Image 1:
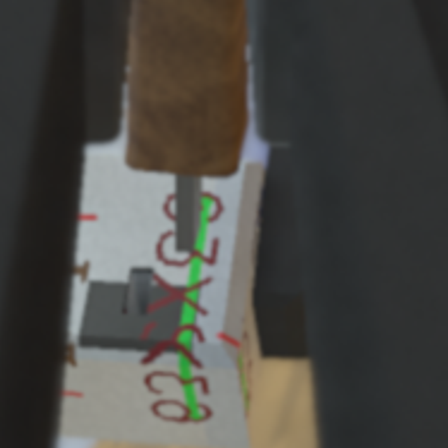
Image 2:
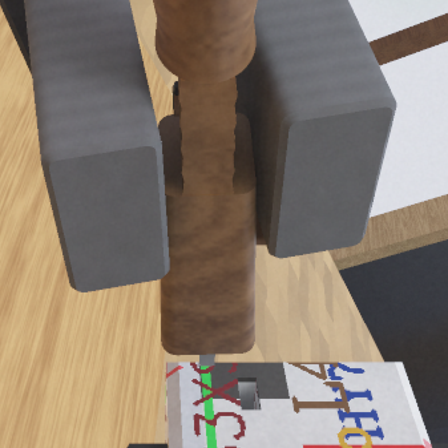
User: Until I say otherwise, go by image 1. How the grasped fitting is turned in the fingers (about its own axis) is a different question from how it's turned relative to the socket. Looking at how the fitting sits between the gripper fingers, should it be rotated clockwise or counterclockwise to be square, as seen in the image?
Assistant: Counterclockwise

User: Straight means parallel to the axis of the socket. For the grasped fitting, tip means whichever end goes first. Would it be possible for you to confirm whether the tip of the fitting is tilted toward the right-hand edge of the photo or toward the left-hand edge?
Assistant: It is tilted toward the left-hand edge.

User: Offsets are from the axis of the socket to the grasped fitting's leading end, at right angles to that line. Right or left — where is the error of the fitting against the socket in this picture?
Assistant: Right

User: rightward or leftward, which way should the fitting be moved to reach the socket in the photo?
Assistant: leftward

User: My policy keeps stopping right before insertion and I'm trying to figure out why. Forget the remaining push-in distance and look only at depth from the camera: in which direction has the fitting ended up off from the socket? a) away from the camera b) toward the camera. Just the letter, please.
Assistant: b

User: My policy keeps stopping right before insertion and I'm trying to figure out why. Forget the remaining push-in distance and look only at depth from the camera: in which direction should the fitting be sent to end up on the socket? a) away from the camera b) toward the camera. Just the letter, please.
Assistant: a

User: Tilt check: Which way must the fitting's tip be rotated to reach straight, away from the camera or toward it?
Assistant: The tip must be rotated 19° away from the camera.

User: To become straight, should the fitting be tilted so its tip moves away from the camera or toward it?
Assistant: It should be tilted so its tip moves away from the camera.
